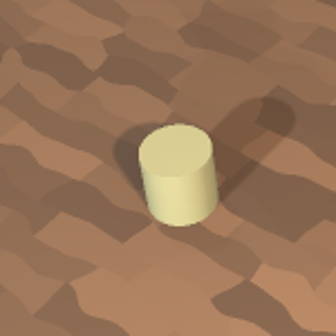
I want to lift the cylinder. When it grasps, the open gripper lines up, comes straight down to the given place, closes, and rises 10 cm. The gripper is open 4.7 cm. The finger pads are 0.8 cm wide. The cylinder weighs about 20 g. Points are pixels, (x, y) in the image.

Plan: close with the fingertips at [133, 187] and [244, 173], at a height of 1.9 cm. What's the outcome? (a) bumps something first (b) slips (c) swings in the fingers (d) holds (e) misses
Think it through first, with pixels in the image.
Way in: clear.
The fingers overlap it by 1.1 cm from their tips.
Width at the pads: 3.0 cm
Once gripped, the pads press on it about 10° from head-on.
Weight: about 20 g
Center of mass: [179, 175], 0.8 cm horizontally from the middle of where it's gripped
The pads can hold that.
Answer: d
